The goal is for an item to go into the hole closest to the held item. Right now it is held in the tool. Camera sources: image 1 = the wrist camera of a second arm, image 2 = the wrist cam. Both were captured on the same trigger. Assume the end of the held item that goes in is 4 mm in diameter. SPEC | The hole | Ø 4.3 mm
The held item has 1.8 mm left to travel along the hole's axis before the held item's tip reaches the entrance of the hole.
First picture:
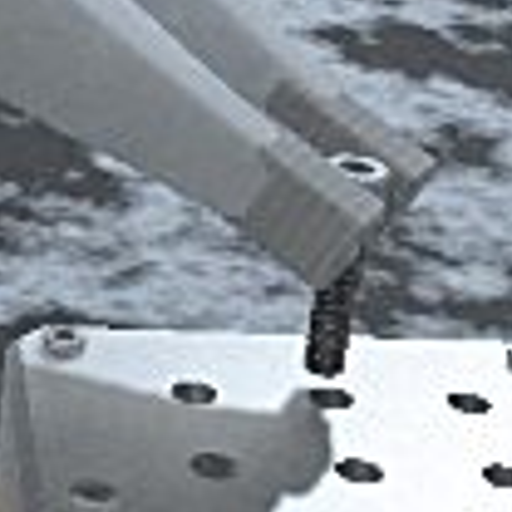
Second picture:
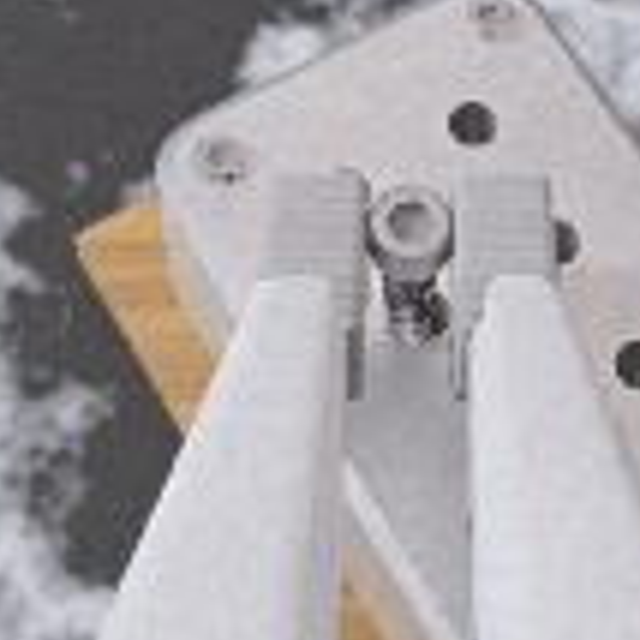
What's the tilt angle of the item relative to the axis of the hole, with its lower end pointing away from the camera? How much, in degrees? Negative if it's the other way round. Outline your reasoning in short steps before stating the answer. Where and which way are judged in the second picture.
Lower end at (409, 324)
20 mm back along its center line: (410, 223)
If it were straight, that would be at (422, 223)
The difference has a component of 1.6 px nearer to the camera
At about 12.91 px/mm, that's 1.6 / 12.91 = 0.1 mm
Its upper end leans asin(0.1 / 20) = 0° that way
Answer: 0
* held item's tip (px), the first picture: (322, 369)
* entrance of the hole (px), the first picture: (331, 397)
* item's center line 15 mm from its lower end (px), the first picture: (348, 220)
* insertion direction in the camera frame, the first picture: [-0.04, 0.90, 0.43]
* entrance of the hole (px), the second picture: (425, 314)
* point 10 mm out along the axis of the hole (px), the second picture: (433, 266)
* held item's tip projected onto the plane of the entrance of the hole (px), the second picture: (407, 332)
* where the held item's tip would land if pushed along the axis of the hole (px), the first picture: (320, 386)
